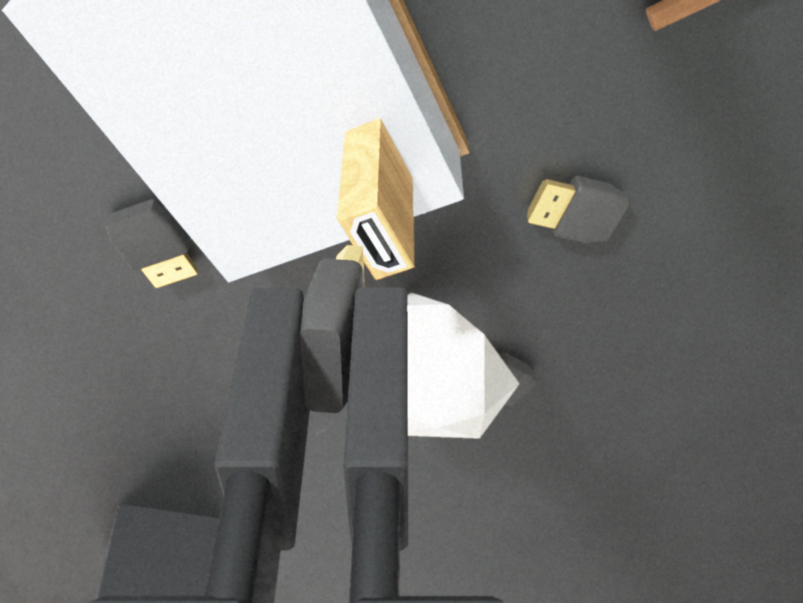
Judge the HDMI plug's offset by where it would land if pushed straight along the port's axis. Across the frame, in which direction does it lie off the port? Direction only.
left

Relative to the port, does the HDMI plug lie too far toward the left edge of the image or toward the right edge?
It lies too far toward the left edge.

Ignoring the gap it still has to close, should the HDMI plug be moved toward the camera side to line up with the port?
No

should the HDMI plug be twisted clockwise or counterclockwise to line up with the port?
counterclockwise

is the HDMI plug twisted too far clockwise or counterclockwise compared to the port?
clockwise

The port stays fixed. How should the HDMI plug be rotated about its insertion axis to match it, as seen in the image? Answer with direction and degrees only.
counterclockwise 24 degrees

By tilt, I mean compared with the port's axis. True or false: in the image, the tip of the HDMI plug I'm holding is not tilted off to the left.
True

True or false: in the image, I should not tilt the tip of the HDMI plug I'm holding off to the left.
False

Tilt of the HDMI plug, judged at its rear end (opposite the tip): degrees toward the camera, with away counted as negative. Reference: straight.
12°
